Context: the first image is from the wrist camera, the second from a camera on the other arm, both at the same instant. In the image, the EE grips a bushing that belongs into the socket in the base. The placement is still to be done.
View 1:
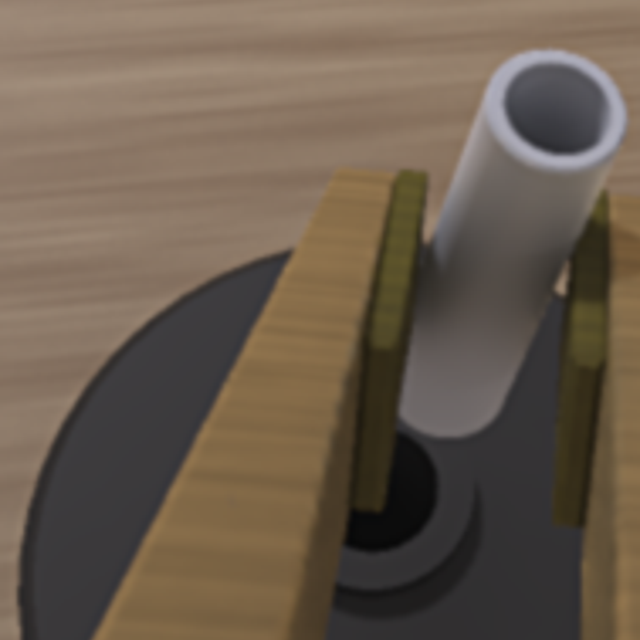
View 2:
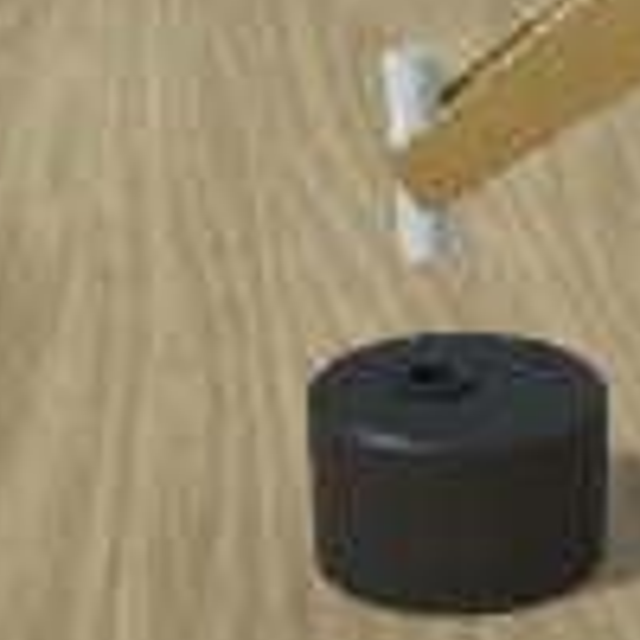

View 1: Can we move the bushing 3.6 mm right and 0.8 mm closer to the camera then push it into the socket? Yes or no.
No. That move goes the wrong way. Tilt the bushing's top 7° left and 6° closer to the camera, pivoting on its tip. Move the bushing 3.6 mm left and 0.8 mm closer to the camera. Then push it straight in.
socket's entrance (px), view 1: (374, 488)
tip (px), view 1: (445, 379)
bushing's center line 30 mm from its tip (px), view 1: (551, 124)
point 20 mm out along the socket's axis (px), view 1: (387, 375)
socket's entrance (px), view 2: (433, 374)
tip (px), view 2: (428, 255)
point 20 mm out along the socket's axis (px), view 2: (431, 252)
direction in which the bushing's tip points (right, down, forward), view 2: [0.06, 0.96, 0.28]
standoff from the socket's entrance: 18.3 mm
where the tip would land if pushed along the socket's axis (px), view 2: (430, 365)
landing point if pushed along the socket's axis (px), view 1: (428, 482)
